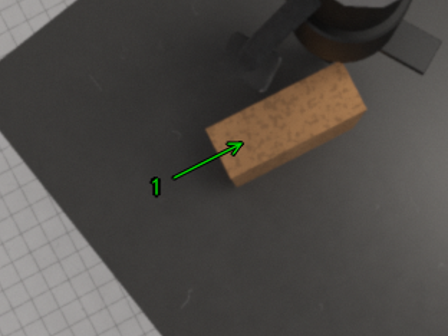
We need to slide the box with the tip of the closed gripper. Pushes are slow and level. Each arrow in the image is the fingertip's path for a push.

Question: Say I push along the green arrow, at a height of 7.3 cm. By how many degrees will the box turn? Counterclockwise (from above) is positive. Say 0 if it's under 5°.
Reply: 0
